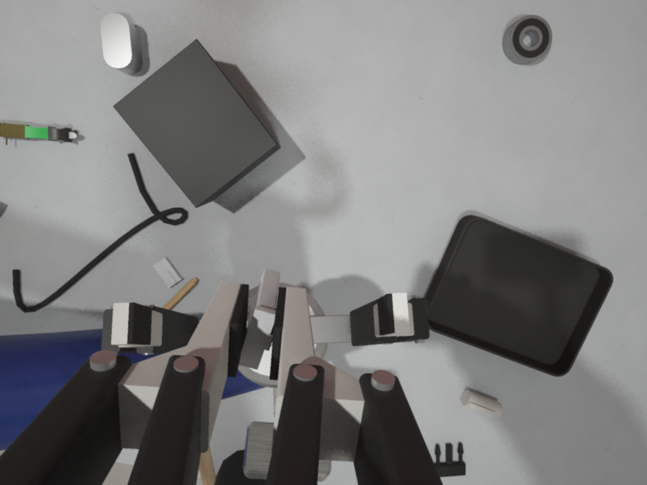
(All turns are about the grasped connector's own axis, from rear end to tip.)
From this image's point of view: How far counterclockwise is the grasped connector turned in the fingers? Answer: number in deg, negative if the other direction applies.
-13
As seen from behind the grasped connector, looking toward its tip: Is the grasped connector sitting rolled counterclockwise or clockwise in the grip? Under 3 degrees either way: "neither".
Clockwise
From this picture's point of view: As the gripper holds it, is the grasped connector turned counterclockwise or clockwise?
Clockwise
